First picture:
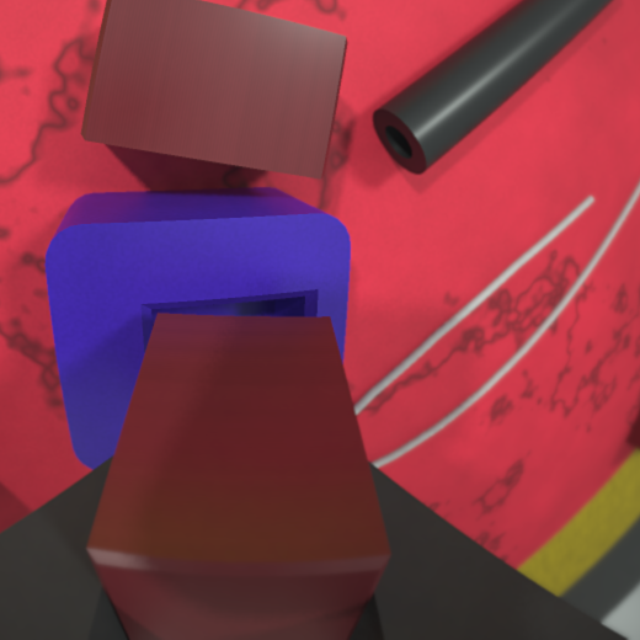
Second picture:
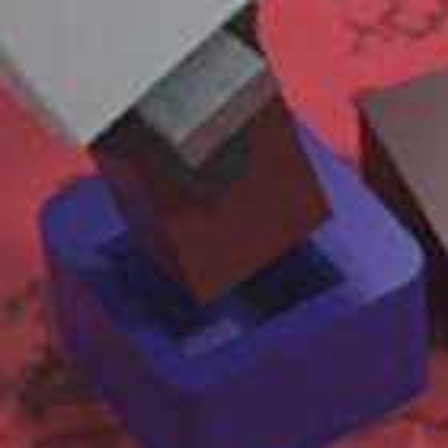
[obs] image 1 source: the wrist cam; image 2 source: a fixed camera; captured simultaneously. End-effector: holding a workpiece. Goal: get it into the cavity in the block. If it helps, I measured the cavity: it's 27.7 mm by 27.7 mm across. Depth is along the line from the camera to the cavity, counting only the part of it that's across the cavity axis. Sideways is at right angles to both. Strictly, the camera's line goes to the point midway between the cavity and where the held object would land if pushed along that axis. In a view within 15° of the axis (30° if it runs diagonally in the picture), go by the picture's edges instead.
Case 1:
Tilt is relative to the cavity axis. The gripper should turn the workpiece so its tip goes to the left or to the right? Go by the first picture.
So the tip goes to the left.

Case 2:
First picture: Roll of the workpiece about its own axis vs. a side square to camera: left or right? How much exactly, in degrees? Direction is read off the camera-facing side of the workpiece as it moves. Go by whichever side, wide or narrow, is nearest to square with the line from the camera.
0°

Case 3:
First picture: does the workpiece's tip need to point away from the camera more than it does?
yes

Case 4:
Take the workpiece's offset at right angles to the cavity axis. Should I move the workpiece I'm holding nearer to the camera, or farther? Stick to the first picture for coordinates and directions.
I should move it farther.
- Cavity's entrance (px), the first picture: [233, 376]
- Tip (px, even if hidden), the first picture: [242, 378]
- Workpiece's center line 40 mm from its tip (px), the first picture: [237, 595]
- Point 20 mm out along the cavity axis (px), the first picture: [263, 440]
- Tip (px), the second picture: [232, 230]
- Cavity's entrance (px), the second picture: [219, 264]
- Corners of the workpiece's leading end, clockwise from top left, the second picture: [138, 239], [258, 161], [329, 222], [206, 304]
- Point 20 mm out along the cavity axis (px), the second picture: [209, 182]
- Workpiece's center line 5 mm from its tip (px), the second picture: [222, 208]
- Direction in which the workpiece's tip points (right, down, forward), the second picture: [0.30, 0.75, 0.59]
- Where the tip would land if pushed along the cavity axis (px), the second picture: [235, 256]
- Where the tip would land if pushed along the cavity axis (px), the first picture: [234, 361]

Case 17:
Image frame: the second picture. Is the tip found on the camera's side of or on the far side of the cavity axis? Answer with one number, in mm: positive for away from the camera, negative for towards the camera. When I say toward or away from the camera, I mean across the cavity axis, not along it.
1.3

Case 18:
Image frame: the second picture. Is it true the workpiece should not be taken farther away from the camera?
Yes
